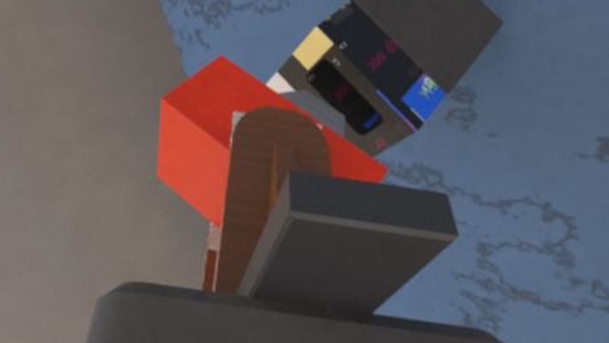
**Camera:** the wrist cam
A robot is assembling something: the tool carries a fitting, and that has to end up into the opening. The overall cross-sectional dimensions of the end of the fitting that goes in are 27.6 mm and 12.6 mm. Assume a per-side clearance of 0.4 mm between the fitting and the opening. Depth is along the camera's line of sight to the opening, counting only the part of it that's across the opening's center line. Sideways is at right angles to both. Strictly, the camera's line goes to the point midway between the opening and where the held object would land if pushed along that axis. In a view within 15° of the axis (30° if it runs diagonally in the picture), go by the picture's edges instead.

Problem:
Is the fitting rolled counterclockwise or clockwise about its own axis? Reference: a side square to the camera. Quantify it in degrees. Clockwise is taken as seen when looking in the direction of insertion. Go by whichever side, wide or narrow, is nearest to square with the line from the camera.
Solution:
Counterclockwise, 13.9°

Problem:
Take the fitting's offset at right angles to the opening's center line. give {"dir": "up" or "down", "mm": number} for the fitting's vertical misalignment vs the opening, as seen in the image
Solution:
{"dir": "up", "mm": 2.2}

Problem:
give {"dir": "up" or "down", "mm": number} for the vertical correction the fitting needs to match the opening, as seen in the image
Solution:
{"dir": "down", "mm": 2.2}

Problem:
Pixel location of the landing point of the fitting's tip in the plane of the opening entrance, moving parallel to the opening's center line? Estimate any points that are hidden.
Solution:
[339, 92]

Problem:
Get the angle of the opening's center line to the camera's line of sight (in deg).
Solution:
43.6°

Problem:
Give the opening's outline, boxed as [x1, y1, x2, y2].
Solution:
[303, 56, 386, 137]

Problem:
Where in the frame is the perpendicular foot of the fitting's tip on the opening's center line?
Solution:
[324, 116]

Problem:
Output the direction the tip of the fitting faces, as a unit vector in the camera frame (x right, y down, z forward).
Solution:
[0.64, -0.53, 0.55]

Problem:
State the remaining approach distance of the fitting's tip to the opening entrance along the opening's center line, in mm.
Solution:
11.7 mm

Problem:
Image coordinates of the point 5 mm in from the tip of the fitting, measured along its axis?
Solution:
[312, 118]

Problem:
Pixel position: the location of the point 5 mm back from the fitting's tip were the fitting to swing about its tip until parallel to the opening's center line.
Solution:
[312, 118]

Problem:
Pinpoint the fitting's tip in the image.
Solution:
[320, 110]

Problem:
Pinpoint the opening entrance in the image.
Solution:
[343, 98]

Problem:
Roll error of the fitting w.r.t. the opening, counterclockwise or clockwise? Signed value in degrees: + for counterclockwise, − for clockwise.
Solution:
17.1

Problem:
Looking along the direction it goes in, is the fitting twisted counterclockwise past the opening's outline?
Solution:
Yes.
